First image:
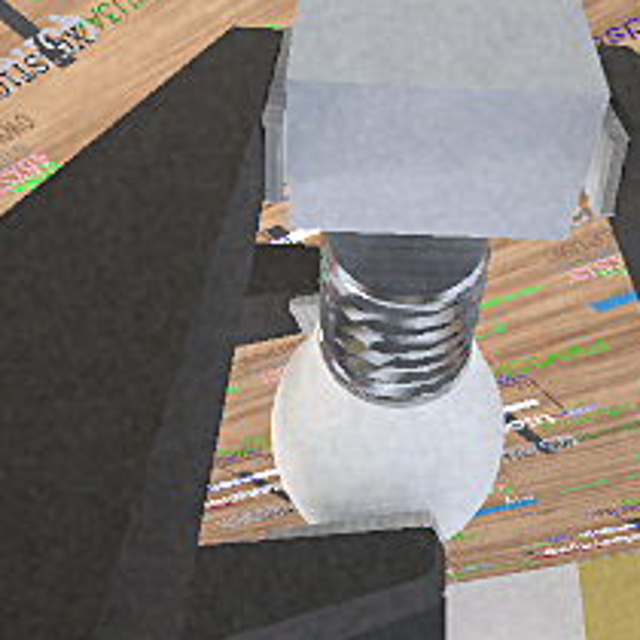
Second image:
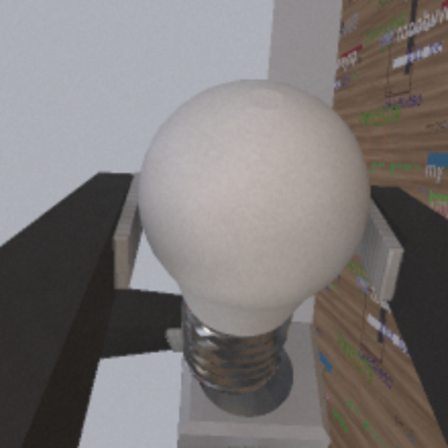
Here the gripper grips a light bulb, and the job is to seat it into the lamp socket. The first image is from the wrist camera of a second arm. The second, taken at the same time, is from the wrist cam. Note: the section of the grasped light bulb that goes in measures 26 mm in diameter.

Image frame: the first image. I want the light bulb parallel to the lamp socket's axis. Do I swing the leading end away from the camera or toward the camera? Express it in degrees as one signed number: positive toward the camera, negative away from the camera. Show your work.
Leading end at (406, 231)
50 mm back along its center line: (388, 411)
If it were straight, that would be at (386, 404)
The difference has a component of 6.1 px toward the camera
At about 5.17 px/mm, that's 6.1 / 5.17 = 1.2 mm
Its rear end leans asin(1.2 / 50) = 1° that way, so its leading end points away from the camera
So: 1
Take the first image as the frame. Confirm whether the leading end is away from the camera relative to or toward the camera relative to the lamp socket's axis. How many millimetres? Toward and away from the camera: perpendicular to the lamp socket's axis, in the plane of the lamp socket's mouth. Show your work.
The first image: leading end at (406, 231), lamp socket at (419, 151)
The second image: leading end at (231, 349), lamp socket at (245, 369)
Let g be the gap along the axis, d the offset away from the first image's camera, and s the offset to the right in the first image
s ≈ -0.6 mm
In the first image it looks 11.9 mm out along the axis: 0.71 g - 0.71 d = 11.9
In the second image it looks -4.6 mm across the axis (right is positive): 0.94 d - 0.34 s = -4.6
Solving: g = 11.6 mm, d = -5.1 mm
So: Toward, 5.1 mm
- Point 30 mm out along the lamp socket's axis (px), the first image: (404, 278)
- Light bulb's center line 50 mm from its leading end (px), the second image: (250, 209)
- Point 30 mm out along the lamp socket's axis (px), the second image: (260, 304)
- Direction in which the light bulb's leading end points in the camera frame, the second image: [-0.06, 0.73, 0.68]
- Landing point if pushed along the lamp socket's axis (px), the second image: (227, 372)
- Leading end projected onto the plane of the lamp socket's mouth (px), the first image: (412, 177)
